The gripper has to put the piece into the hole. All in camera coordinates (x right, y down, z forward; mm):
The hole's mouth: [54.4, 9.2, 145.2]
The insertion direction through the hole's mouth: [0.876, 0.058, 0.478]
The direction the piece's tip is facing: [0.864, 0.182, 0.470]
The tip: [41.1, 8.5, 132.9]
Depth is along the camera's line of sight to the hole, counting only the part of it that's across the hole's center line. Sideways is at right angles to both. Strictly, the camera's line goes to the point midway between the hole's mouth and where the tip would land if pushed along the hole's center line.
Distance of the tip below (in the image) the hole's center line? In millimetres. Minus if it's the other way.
0

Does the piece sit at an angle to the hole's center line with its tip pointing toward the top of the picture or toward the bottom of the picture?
down

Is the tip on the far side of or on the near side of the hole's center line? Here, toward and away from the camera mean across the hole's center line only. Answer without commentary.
near side
